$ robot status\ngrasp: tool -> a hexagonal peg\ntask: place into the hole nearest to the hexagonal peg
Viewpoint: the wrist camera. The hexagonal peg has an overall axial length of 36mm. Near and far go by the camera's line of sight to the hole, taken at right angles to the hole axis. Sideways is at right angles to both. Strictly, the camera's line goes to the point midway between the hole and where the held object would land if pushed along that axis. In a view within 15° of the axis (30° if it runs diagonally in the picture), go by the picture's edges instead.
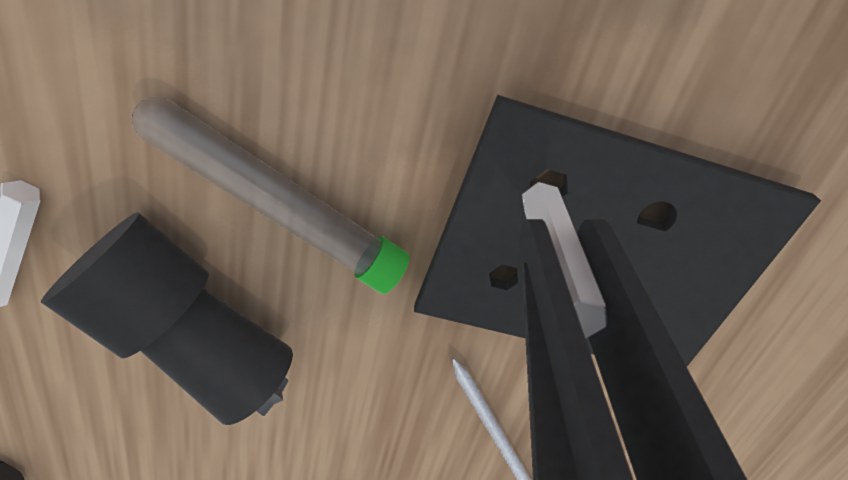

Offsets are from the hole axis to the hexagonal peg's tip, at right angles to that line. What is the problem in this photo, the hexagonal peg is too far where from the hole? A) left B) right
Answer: A
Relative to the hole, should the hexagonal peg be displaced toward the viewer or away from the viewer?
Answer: Away from the viewer
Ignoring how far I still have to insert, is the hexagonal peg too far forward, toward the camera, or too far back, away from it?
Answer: It's too far forward.
